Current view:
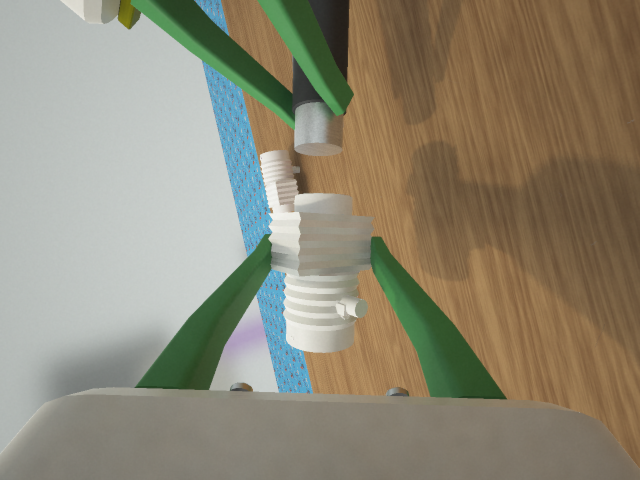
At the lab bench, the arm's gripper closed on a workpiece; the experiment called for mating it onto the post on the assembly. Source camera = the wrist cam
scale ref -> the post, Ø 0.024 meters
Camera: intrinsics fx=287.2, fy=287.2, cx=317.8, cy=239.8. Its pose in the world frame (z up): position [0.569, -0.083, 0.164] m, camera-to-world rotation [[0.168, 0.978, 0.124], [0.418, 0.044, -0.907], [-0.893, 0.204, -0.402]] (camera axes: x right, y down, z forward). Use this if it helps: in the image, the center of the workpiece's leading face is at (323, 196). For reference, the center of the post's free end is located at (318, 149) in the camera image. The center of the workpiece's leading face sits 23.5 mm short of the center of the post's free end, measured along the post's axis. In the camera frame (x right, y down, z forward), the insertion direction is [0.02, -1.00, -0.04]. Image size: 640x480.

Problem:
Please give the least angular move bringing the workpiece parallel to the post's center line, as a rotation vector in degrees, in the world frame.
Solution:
[0, 0, 0]
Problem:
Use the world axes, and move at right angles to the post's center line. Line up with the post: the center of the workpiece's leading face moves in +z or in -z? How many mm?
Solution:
+z, 1.4 mm
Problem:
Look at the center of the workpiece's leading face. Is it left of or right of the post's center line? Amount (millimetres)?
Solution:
Right, 3.1 mm
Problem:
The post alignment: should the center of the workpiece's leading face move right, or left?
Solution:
Left
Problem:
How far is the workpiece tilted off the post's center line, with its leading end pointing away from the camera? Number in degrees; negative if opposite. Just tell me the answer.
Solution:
0
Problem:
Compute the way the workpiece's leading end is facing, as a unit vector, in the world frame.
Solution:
[-0.98, 0.00, -0.21]
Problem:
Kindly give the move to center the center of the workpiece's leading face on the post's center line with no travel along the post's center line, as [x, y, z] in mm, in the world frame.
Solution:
[-0.3, -4.2, 1.4]
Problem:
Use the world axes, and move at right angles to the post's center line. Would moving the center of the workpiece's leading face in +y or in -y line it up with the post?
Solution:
-y
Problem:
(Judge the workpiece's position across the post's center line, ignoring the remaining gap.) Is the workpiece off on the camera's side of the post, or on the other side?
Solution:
the camera's side
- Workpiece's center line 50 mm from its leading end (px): (321, 297)
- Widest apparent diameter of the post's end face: 48 px
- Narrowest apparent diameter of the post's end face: 13 px
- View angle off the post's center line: 75°
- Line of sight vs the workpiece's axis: 84°
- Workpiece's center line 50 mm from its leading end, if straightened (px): (321, 297)
